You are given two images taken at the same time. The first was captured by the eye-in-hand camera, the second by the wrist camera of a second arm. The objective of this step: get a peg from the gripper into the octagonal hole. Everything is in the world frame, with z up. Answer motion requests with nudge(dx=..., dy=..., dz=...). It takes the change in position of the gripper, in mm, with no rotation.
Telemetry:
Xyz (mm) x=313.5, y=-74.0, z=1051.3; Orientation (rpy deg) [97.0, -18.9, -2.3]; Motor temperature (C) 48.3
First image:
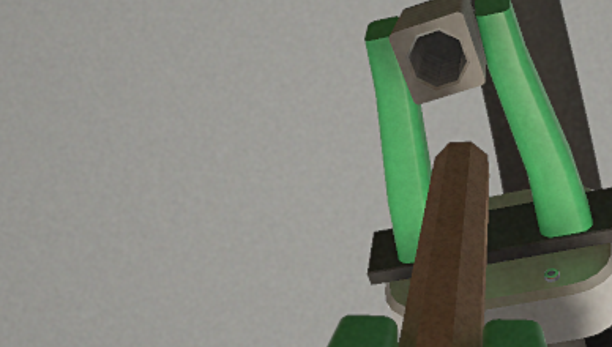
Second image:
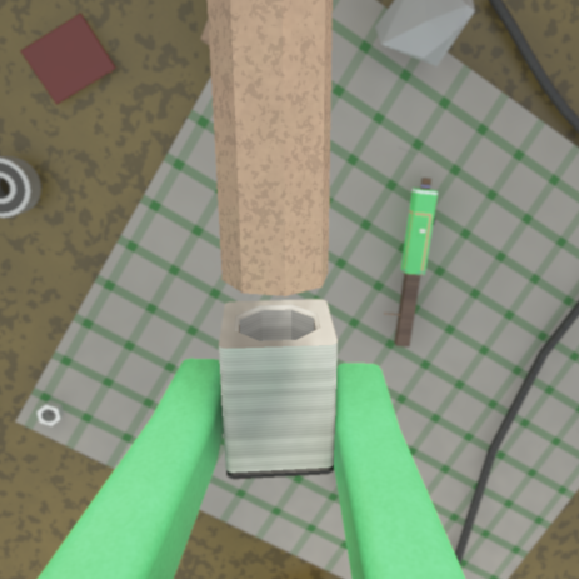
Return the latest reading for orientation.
[97.0, -18.9, -2.3]
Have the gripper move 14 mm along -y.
nudge(dx=0.0, dy=-14.0, dz=0.0)
